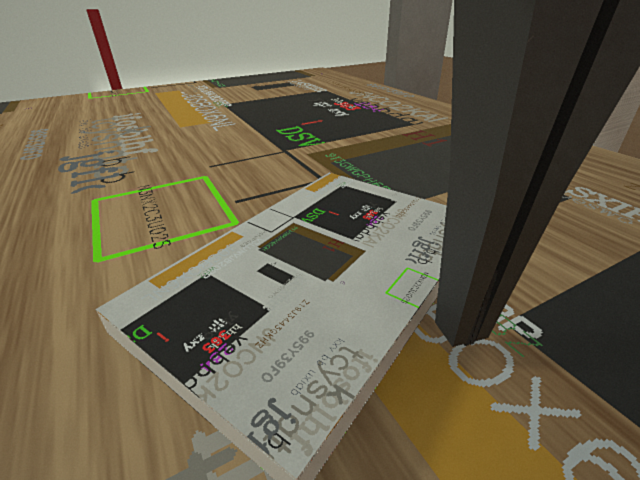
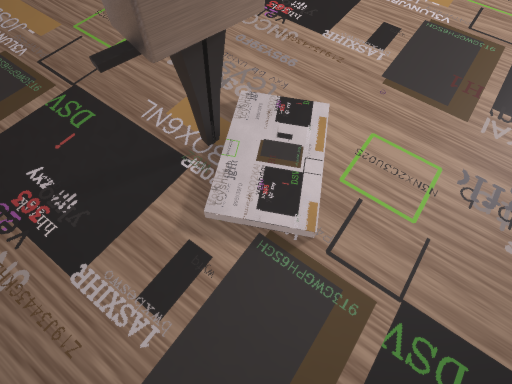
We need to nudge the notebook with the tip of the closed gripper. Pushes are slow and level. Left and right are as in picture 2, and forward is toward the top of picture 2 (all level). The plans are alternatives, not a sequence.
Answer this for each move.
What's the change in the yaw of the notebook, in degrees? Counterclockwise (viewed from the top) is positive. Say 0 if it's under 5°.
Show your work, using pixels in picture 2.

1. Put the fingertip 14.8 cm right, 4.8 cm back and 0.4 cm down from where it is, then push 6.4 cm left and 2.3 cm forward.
Center of mass: (273, 155)
Path: (367, 186) to (297, 164)
Looking along the push, its line passes 0.1 cm left of the center of mass.
That leaves almost no lever to turn it.
Answer: 0

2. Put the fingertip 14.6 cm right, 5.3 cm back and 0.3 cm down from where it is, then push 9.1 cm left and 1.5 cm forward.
Center of mass: (273, 155)
Path: (366, 189) to (266, 174)
Looking along the push, its line passes 2.2 cm left of the center of mass.
Pushing on the left turns it clockwise.
Answer: -27

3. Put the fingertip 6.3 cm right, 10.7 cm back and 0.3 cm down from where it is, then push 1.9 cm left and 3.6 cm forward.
Center of mass: (273, 155)
Path: (278, 245) to (255, 206)
Looking along the push, its line passes 4.1 cm left of the center of mass.
Pushing on the left turns it clockwise.
Answer: -10
